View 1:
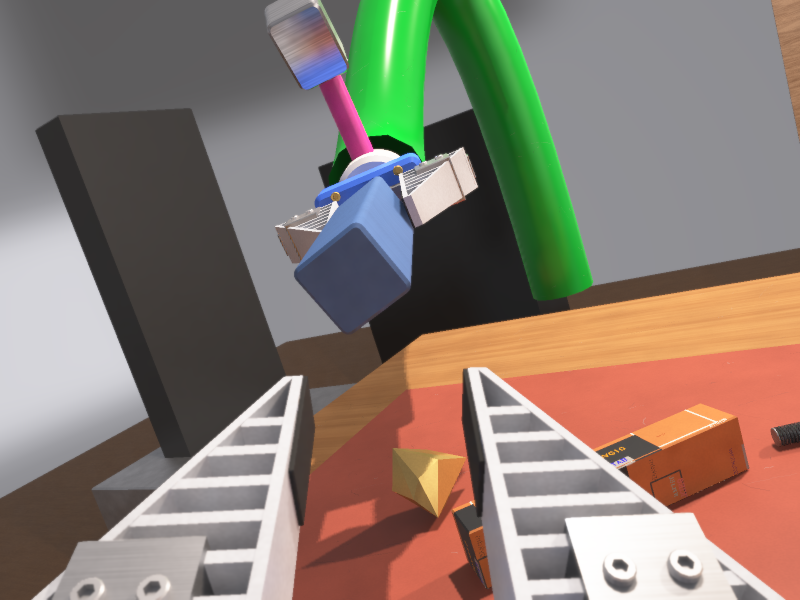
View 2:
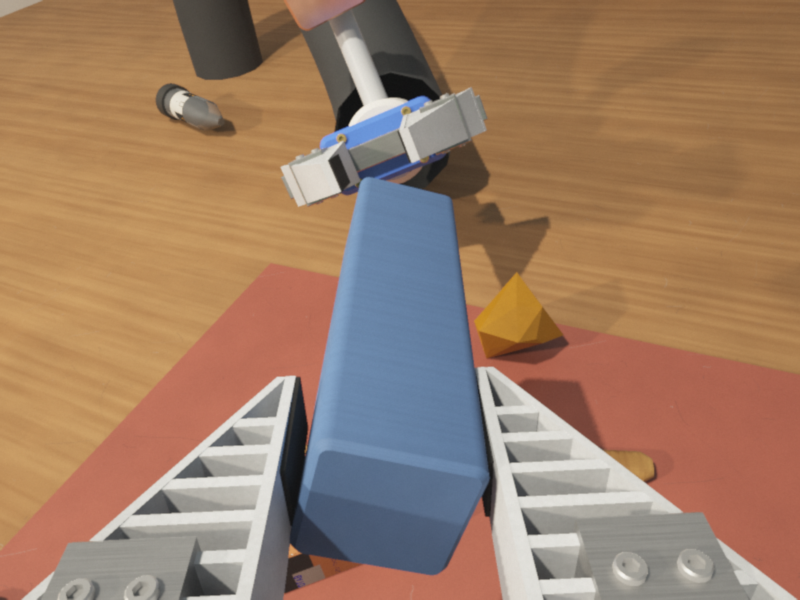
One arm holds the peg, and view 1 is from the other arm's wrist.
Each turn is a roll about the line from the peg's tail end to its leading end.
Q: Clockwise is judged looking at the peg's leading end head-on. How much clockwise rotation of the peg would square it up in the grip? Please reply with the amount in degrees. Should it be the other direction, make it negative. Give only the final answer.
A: 16.4
